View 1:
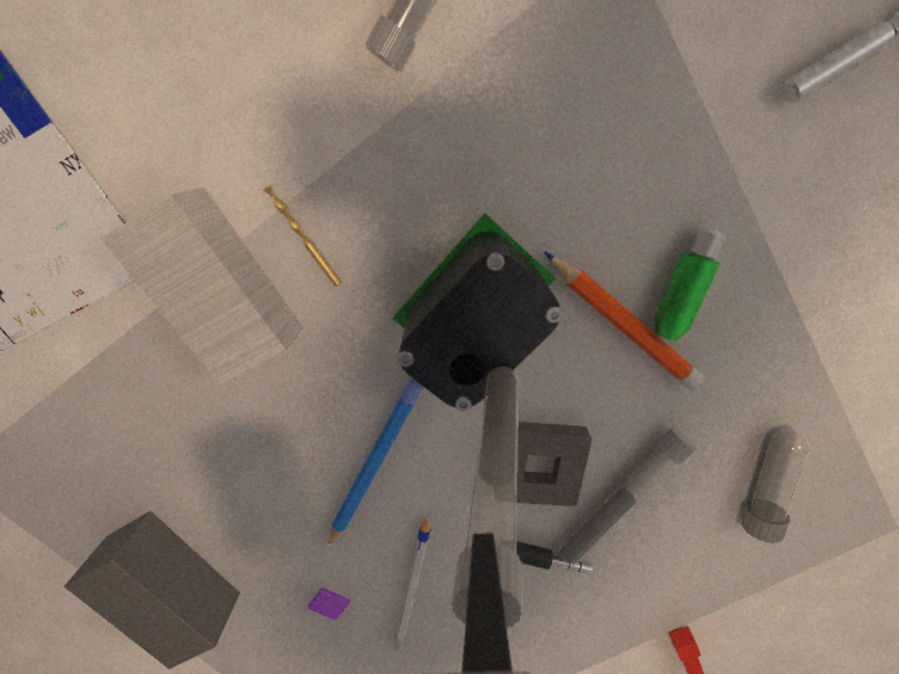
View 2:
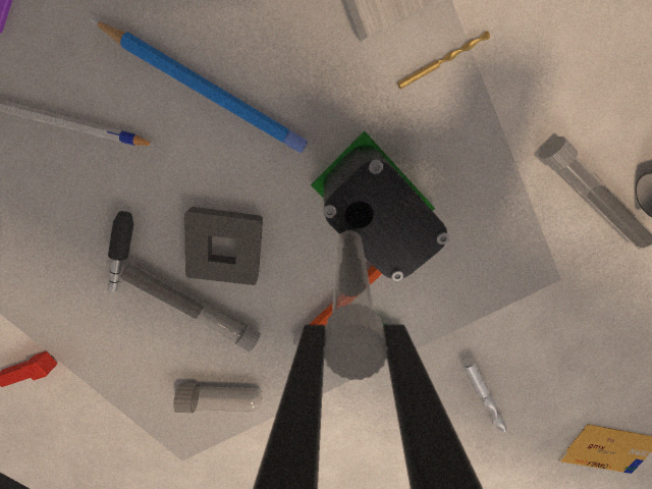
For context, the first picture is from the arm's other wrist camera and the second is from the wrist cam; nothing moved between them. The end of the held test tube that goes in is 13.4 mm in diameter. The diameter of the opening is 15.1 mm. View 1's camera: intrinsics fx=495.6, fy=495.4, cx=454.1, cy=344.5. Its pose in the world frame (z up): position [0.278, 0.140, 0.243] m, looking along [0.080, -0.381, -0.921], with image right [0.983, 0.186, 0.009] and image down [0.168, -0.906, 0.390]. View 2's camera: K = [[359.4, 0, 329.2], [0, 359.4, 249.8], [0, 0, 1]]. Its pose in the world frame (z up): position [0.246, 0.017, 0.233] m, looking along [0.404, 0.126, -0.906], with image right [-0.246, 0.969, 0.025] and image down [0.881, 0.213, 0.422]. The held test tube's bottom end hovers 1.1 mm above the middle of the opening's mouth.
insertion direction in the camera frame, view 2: [-0.02, -0.42, 0.91]
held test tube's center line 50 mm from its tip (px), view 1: [497, 455]
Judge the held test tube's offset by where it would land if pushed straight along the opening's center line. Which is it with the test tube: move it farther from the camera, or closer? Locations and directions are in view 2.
Move it closer to the camera, 13 mm.
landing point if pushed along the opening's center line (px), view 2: [349, 241]
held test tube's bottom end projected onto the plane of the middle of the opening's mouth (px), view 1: [502, 378]
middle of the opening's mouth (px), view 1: [467, 369]
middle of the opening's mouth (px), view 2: [359, 215]
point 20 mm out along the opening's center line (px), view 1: [468, 392]
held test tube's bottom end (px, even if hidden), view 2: [349, 241]
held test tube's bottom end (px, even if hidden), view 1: [502, 379]
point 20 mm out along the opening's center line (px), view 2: [363, 229]
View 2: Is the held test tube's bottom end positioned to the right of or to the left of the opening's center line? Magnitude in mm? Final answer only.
left, 8 mm
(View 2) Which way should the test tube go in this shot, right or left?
It should go right.
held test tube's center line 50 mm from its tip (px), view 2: [351, 275]
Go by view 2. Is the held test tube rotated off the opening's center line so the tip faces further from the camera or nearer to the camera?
further
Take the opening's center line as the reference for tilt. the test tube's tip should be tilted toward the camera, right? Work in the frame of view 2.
yes
